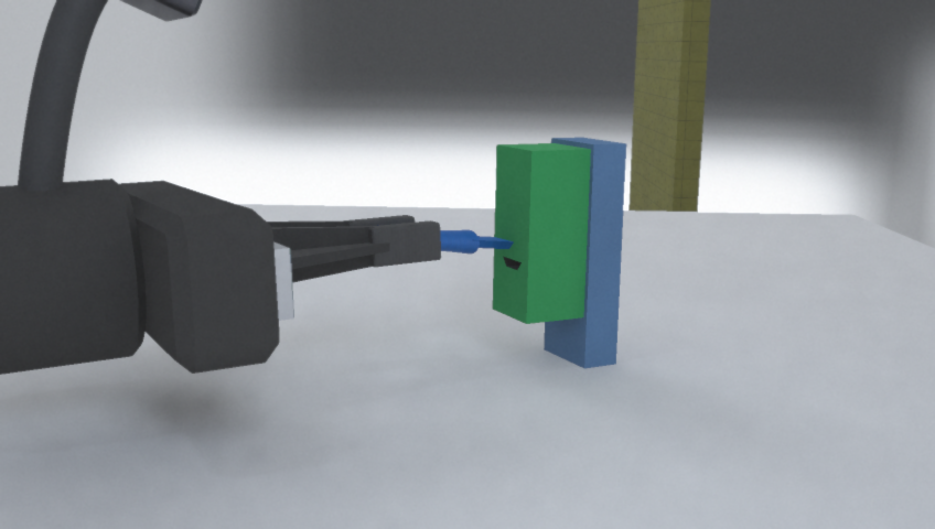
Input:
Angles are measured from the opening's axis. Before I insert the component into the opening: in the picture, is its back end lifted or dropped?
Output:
Lifted

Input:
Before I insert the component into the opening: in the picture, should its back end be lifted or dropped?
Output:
Dropped

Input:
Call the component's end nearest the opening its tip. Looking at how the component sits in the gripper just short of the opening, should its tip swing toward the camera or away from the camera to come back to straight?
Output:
Its tip should swing 5° toward the camera.

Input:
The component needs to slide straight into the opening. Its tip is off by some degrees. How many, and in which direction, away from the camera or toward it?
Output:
5 degrees, away from the camera.

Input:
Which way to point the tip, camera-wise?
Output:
Toward the camera.

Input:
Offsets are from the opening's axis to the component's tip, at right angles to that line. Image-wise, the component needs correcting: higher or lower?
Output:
Lower

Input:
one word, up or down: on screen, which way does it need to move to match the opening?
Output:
down

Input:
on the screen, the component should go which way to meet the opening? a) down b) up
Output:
a

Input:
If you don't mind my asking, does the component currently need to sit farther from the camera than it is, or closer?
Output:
closer

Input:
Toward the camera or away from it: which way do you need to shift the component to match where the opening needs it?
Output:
Toward

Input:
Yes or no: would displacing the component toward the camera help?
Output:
Yes
